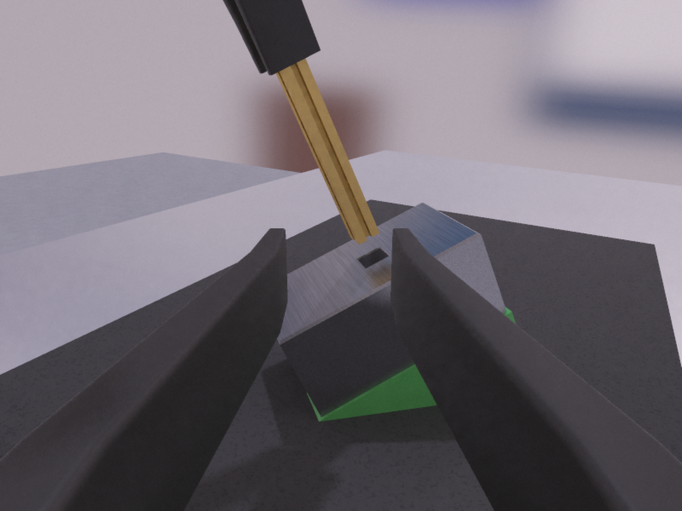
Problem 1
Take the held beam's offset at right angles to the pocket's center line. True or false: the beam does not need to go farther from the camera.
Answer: True
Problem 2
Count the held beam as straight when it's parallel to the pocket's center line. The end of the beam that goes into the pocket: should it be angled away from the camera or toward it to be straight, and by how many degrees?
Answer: Toward the camera, 2°
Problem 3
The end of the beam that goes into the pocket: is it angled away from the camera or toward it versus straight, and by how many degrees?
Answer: Away from the camera, 2°
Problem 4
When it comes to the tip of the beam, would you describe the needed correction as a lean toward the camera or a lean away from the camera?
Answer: Toward
